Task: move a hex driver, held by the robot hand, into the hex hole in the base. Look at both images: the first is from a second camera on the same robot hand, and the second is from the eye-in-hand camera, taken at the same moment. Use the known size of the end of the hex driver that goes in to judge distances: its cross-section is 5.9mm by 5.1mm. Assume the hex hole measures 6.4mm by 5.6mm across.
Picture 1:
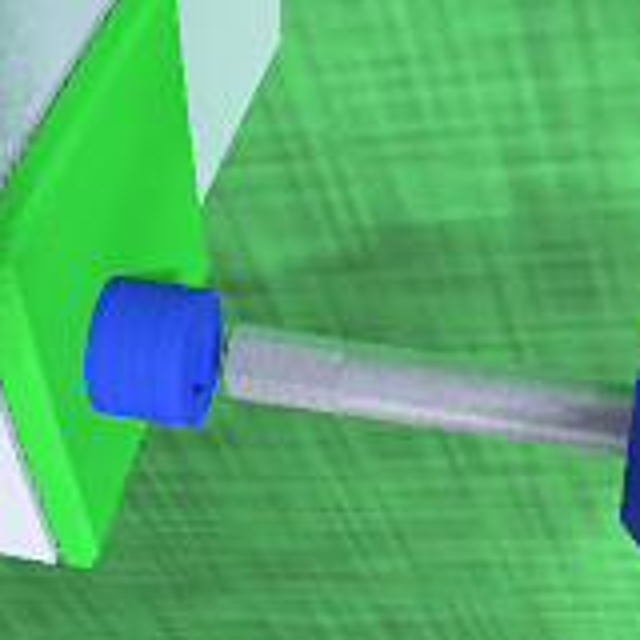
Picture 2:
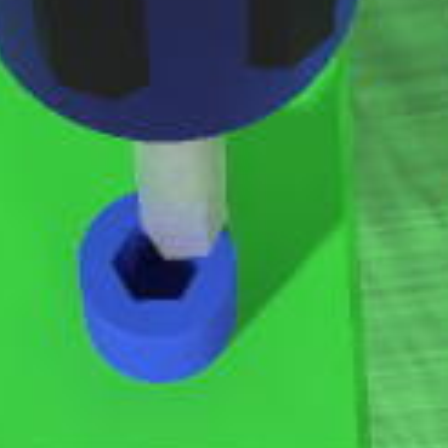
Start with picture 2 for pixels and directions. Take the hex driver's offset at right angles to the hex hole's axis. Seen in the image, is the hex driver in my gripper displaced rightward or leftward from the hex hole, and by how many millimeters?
Rightward, 2 mm

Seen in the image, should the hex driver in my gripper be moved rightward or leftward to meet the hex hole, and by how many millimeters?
Leftward, 2 mm

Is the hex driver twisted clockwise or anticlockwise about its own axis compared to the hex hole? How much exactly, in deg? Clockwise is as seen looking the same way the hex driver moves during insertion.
Anticlockwise, 2.3°

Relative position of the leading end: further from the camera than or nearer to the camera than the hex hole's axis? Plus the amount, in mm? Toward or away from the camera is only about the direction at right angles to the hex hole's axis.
Further, 2 mm

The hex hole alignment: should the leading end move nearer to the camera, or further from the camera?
Nearer

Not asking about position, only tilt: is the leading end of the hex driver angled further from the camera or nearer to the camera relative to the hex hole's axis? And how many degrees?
Further, 0.4°
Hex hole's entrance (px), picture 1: x=201, y=358
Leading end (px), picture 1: x=230, y=359
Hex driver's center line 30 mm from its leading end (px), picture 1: x=590, y=413
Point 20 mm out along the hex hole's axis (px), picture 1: x=442, y=393
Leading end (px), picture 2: x=184, y=224
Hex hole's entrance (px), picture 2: x=156, y=261
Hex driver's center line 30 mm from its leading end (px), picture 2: x=170, y=17
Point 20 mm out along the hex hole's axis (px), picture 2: x=145, y=131
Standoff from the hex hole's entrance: 2 mm
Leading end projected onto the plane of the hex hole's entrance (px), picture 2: x=185, y=234
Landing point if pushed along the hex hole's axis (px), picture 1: x=211, y=356
